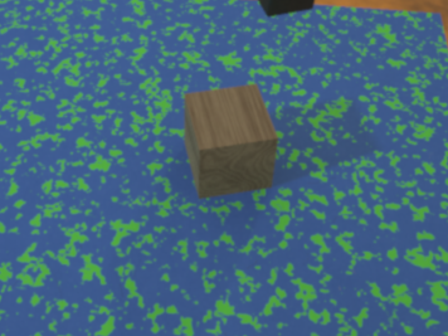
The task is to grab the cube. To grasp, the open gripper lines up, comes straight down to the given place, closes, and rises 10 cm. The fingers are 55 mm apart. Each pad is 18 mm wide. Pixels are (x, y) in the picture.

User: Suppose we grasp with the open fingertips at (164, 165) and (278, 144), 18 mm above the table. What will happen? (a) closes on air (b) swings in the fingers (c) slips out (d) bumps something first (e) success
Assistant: e
